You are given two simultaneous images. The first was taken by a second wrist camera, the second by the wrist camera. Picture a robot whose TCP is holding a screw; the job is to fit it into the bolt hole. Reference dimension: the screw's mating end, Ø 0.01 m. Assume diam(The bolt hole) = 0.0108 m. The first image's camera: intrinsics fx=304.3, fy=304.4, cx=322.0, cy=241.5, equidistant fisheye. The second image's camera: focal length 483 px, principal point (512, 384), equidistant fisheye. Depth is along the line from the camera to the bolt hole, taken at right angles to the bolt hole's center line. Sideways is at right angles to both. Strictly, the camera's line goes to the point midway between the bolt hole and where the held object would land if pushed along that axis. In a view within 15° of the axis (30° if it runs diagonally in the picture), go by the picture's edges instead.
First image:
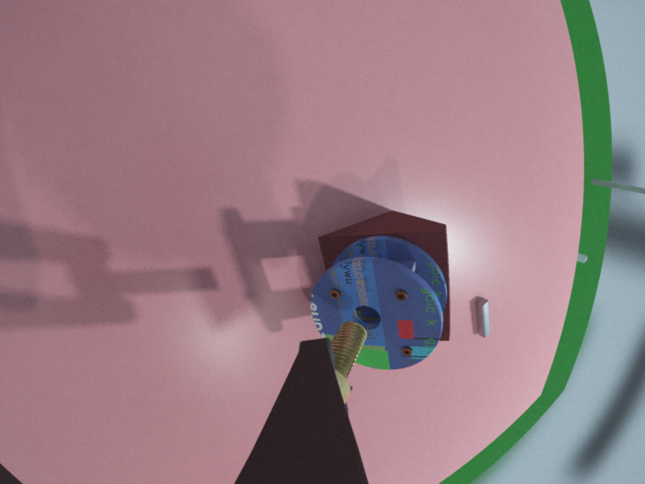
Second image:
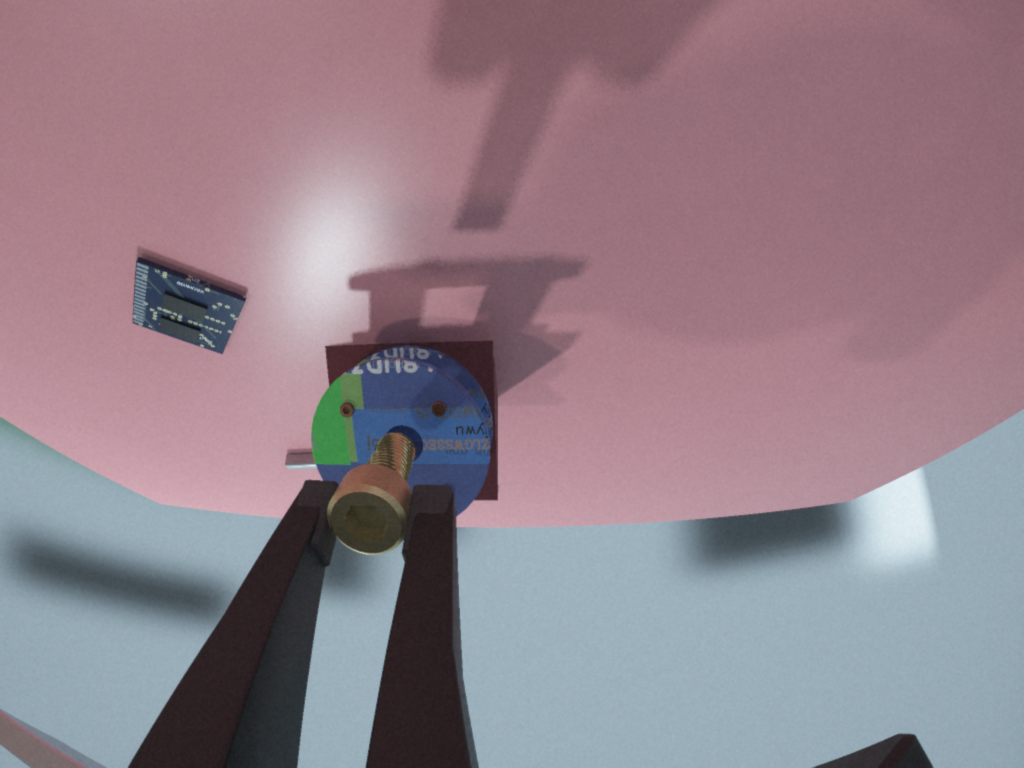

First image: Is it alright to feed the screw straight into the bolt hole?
No. Tilt the screw's back end 3° away from the camera, pivoting on its tip. Shift the screw 1.7 mm right and 0.7 mm towards the camera. Then slide it straight in.
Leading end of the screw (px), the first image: (353, 332)
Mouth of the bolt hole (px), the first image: (366, 317)
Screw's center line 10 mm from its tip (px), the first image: (343, 350)
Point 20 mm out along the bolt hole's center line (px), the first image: (347, 355)
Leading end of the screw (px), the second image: (396, 450)
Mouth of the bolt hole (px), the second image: (403, 444)
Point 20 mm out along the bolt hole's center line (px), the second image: (385, 475)
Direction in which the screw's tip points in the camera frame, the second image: [-0.05, -0.26, 0.96]
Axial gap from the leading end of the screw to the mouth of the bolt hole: 8.6 mm
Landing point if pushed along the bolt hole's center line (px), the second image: (403, 437)
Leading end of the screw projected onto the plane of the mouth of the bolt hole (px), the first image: (361, 317)
